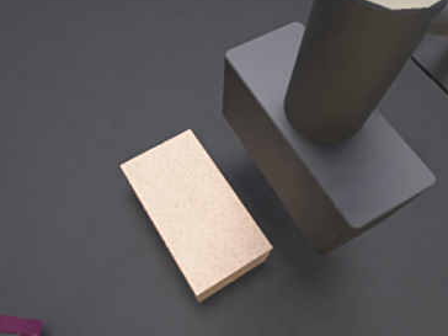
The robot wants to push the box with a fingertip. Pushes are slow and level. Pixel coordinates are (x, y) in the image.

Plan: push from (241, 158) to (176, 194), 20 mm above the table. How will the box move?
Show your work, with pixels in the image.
In the image, it goes mostly left.
The center of mass is at (194, 214).
The push's line passes above the center of mass.
Pushing left, above the center of mass, turns it counterclockwise.
Answer: It slides, and turns counterclockwise by about 25° (seen from above).
